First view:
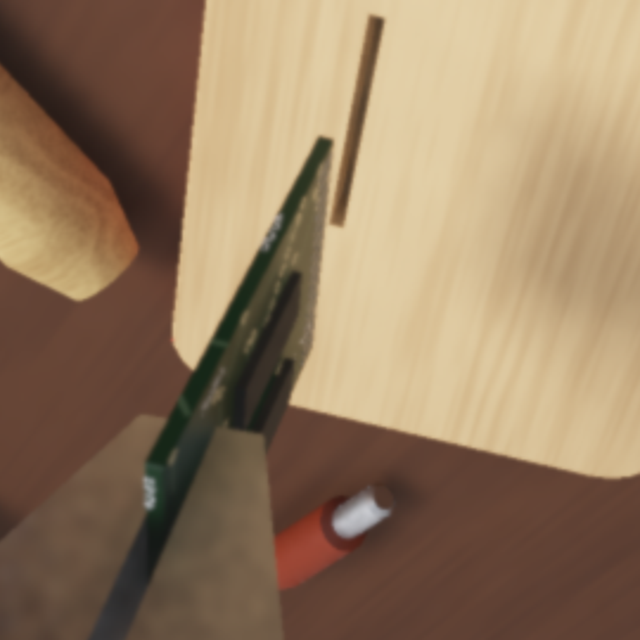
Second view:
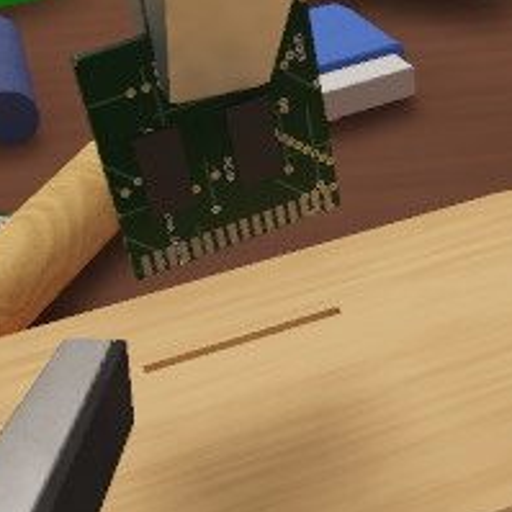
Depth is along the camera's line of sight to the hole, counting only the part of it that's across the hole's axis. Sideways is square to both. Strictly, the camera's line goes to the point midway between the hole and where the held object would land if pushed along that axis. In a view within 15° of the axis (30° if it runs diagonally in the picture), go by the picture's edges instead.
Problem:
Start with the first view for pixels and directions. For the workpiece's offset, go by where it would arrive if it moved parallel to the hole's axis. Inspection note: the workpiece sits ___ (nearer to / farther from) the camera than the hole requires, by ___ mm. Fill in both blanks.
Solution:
Nearer to, 1.2 mm

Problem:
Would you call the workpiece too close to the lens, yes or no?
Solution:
Yes

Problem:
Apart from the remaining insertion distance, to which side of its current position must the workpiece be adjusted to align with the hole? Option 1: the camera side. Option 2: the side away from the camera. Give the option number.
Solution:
2

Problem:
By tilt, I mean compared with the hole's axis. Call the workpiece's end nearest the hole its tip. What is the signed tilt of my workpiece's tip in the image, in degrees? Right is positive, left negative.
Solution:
2°

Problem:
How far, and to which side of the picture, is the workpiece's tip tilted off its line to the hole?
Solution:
2° to the right

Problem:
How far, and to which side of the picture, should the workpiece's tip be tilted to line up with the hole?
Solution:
2° to the left

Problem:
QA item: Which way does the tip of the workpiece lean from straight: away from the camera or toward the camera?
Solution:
The tip leans 4° toward the camera.

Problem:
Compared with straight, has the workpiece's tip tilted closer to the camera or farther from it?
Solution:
Closer to the camera.

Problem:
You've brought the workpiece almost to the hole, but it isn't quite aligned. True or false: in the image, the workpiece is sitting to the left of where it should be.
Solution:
False

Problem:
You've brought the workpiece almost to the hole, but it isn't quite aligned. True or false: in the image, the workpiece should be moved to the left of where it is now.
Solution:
True

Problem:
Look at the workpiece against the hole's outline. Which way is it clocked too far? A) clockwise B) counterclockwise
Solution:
B

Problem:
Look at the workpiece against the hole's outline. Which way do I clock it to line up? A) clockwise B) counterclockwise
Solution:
A
